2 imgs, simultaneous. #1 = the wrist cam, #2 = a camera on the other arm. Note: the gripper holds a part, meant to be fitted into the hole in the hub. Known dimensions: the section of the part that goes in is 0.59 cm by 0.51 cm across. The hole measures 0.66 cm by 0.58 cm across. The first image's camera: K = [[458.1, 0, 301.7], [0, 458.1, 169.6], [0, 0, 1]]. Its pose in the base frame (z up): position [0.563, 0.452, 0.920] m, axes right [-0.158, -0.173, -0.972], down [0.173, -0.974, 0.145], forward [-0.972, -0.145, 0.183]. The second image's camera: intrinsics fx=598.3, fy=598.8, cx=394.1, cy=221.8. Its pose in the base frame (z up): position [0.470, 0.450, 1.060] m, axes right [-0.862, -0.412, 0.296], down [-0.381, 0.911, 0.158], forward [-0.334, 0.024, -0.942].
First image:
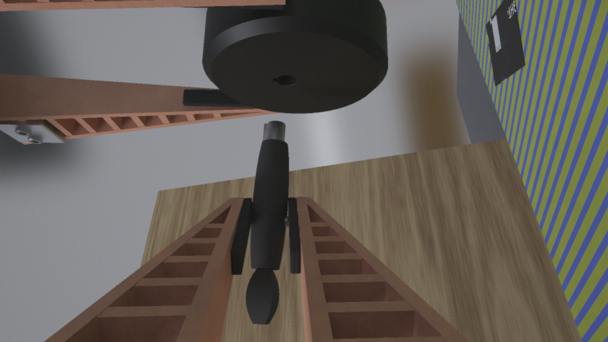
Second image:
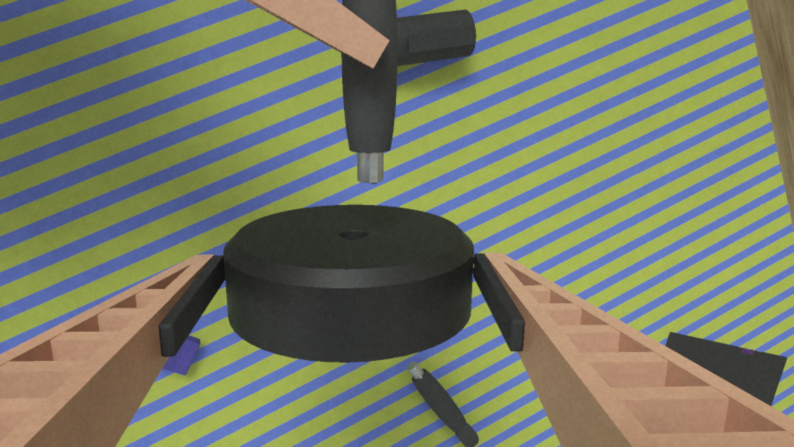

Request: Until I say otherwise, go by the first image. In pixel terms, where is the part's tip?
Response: [276, 124]

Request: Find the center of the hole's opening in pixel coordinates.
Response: [286, 80]

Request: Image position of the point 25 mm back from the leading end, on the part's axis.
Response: [269, 212]

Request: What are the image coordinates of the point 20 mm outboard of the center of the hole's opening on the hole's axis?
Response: [284, 148]

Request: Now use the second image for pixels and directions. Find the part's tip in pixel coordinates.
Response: [370, 179]

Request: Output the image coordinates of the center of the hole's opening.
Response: [353, 234]

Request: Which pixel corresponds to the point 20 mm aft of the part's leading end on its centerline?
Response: [369, 73]

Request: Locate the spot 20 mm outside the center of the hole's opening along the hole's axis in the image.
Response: [352, 134]

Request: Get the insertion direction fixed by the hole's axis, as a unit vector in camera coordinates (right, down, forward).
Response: [-0.01, 0.96, 0.27]

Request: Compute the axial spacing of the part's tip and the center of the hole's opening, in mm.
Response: 11.7

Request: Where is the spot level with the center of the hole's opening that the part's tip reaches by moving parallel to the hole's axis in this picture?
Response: [370, 237]

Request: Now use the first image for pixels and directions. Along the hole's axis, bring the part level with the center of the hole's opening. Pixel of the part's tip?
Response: [277, 86]

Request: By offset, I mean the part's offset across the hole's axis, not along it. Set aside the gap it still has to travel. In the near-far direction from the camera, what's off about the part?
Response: It's too far from the camera.

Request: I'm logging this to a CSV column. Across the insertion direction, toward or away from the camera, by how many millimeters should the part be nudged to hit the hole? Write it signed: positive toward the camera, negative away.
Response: 3.5

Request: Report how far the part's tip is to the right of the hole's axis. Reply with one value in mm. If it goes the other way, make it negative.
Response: -2.4

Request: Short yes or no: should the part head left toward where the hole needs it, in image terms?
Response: No

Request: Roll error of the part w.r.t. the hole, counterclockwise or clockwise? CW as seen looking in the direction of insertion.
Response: Counterclockwise

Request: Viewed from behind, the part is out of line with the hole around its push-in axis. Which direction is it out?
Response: Counterclockwise

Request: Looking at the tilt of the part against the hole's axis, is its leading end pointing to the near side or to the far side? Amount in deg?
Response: 0°

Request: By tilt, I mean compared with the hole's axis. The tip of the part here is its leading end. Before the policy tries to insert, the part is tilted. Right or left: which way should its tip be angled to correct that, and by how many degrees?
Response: Left, 2 degrees

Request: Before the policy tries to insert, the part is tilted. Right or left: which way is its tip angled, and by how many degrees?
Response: Right, 2 degrees

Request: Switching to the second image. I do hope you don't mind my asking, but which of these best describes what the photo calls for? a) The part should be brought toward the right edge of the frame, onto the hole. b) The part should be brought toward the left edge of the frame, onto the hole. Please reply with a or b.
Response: b

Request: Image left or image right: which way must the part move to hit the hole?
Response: Image left
